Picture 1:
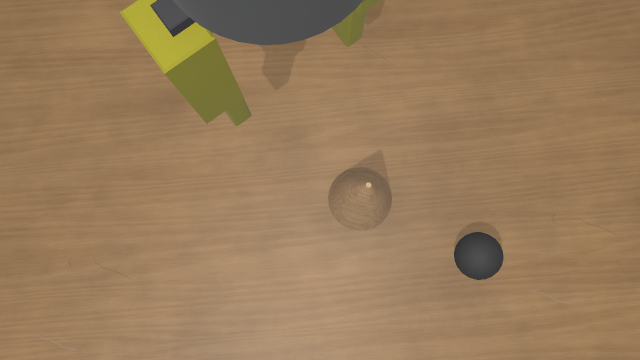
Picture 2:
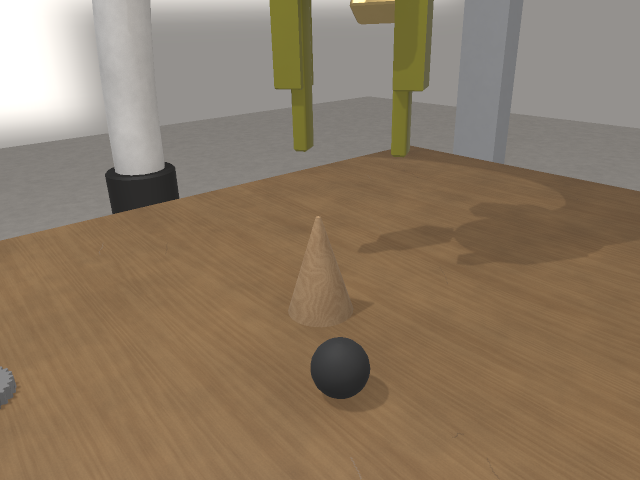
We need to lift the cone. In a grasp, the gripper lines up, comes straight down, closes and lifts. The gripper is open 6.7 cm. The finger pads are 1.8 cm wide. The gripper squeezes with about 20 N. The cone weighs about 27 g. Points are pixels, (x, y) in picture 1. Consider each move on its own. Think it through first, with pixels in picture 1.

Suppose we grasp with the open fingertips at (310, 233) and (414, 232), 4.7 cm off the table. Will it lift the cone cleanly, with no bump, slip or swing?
Way in: clear.
Between the pads: nothing. They close 1.0 cm to the side of it.
Answer: No.

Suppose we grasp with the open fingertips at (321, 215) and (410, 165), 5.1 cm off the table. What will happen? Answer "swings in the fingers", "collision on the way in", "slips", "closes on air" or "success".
Way in: clear.
The fingers overlap it by 2.1 cm from their tips.
Width at the pads: 1.4 cm
Once gripped, the pads press on it about 15° from head-on.
Weight: about 27 g
Center of mass: (362, 195), 0.0 cm horizontally from the middle of where it's gripped
The pads can hold that.
Answer: success

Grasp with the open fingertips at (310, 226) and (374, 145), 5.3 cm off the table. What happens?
Way in: clear.
The fingers overlap it by 1.1 cm from their tips.
They only catch its edge, so the first finger pushes it aside.
Answer: A finger catches its edge, and pushes it aside.
